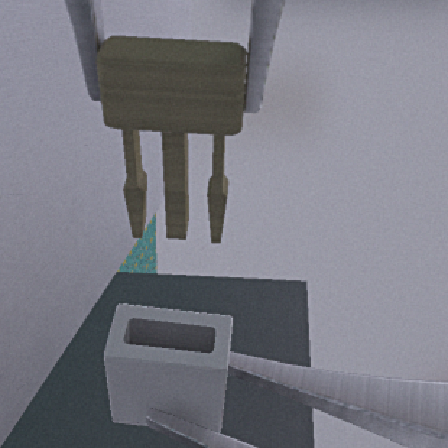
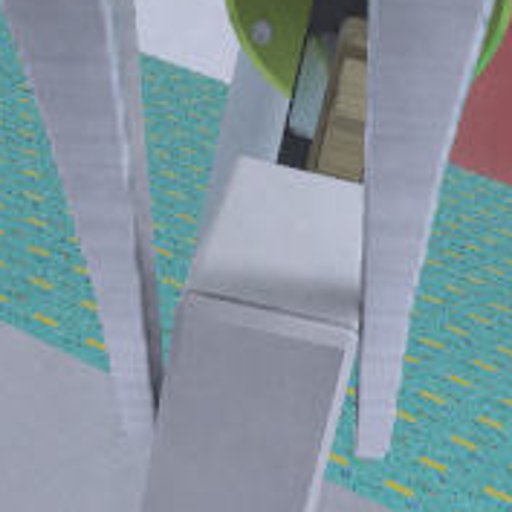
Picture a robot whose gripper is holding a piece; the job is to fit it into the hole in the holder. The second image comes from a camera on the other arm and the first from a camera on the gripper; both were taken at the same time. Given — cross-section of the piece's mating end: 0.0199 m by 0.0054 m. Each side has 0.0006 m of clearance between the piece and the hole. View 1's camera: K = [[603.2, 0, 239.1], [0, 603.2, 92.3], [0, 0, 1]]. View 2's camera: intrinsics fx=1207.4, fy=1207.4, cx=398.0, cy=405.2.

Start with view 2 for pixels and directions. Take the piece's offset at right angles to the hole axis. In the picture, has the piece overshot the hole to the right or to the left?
It has overshot to the right.

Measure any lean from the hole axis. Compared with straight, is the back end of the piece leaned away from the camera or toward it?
Away from the camera
